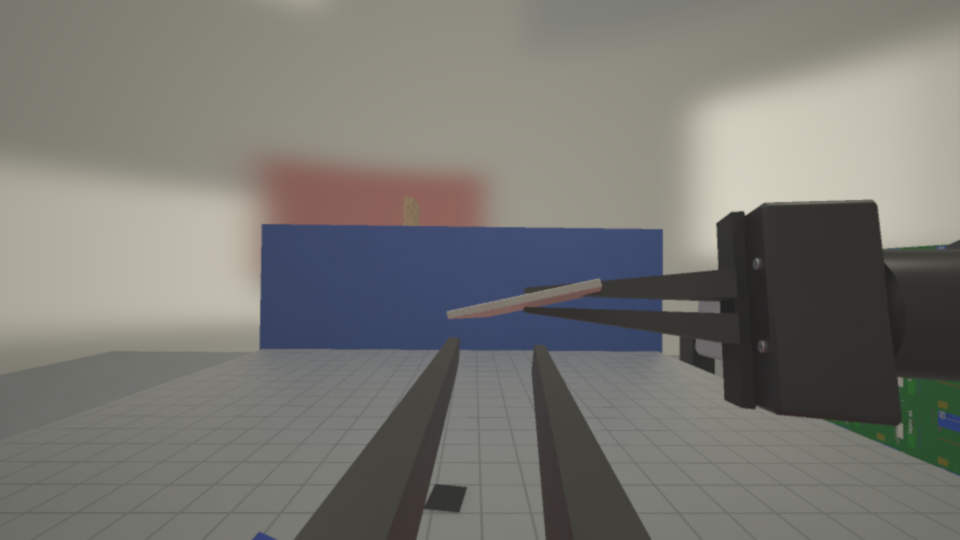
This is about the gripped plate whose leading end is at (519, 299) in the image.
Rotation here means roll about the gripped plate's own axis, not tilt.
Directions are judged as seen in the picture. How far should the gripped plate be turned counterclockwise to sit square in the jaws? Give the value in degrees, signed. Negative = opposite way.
-13
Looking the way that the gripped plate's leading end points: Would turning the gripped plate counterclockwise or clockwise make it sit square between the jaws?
Counterclockwise
